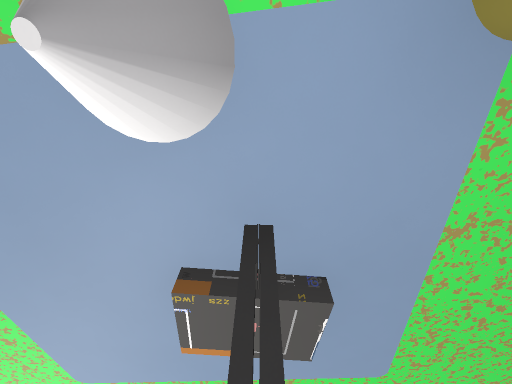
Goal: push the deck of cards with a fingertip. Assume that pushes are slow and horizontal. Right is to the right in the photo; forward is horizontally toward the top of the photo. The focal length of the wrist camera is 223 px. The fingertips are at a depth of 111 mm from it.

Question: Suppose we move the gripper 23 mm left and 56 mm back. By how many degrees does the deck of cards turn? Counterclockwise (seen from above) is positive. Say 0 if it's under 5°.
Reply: 19
